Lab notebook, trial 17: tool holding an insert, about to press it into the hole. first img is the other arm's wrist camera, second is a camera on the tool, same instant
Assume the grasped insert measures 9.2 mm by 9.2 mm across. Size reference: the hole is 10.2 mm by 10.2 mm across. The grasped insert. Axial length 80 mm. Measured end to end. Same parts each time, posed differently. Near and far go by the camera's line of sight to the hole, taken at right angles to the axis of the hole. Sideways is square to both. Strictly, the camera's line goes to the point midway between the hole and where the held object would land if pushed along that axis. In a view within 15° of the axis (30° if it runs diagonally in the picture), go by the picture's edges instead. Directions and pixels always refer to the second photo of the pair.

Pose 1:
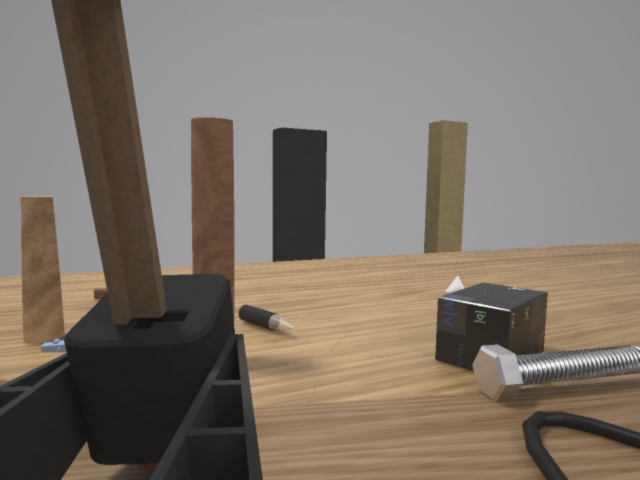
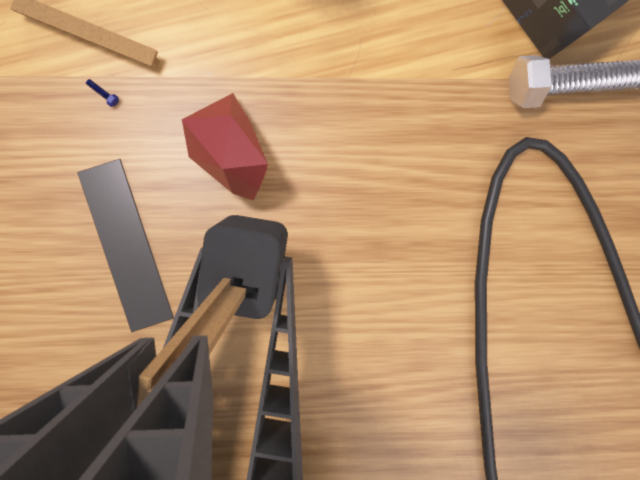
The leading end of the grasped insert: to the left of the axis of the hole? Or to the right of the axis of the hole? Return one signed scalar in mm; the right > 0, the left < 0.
-4.1

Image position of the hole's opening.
[244, 292]

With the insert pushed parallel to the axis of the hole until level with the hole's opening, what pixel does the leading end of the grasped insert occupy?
[234, 290]

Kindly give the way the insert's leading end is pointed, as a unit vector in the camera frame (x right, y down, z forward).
[0.03, -0.20, 0.98]

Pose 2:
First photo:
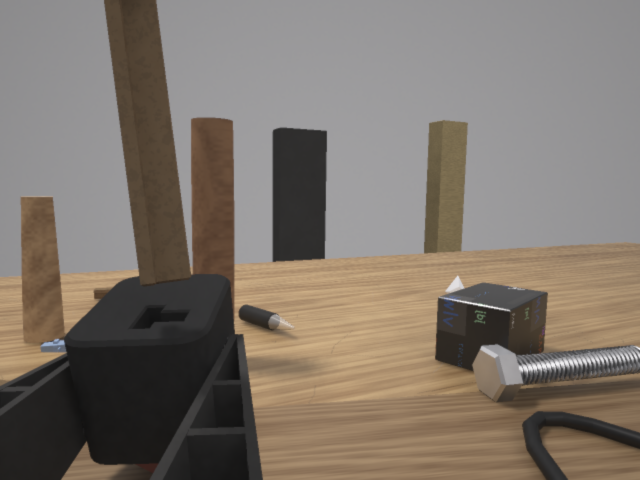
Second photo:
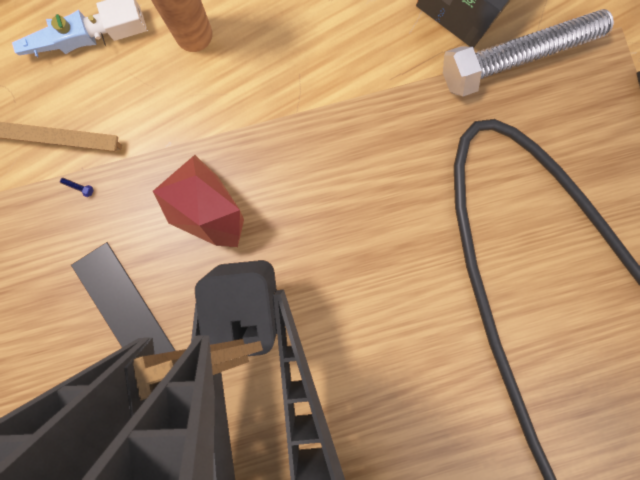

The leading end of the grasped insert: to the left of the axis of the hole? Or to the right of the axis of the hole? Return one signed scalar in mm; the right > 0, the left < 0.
5.0

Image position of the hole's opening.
[244, 332]

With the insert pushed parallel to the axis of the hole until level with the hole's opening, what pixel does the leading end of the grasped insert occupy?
[254, 340]

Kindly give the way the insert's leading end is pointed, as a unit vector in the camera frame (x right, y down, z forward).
[0.13, 0.16, 0.98]

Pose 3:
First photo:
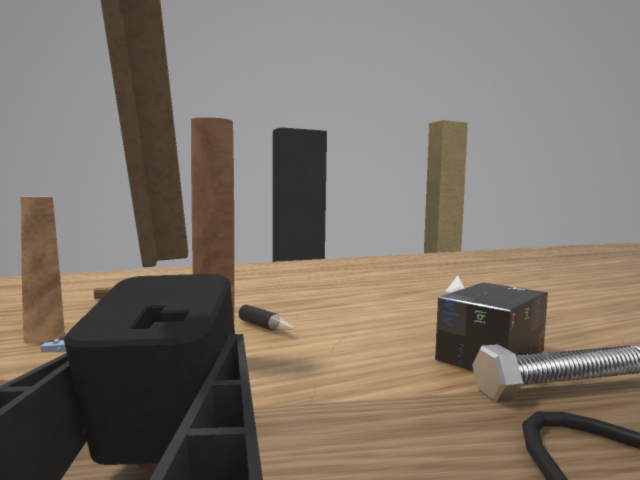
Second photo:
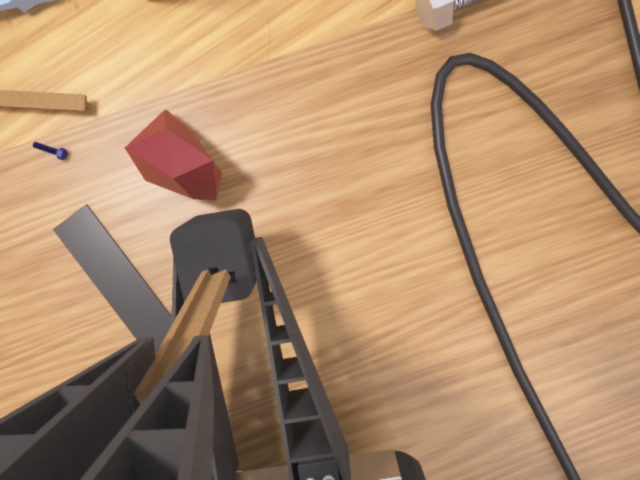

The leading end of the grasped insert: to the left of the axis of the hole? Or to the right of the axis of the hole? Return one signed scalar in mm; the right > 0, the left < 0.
0.5

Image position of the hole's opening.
[223, 278]

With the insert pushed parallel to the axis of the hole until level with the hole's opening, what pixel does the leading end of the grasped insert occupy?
[223, 268]

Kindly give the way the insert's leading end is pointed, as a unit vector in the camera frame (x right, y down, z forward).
[-0.05, -0.28, 0.96]
